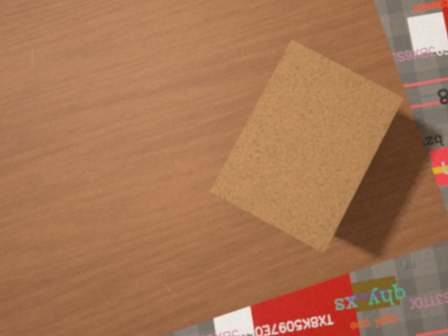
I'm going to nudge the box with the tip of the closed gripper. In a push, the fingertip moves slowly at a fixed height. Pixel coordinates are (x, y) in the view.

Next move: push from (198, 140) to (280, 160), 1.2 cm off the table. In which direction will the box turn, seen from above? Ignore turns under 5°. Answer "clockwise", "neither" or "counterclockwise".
counterclockwise
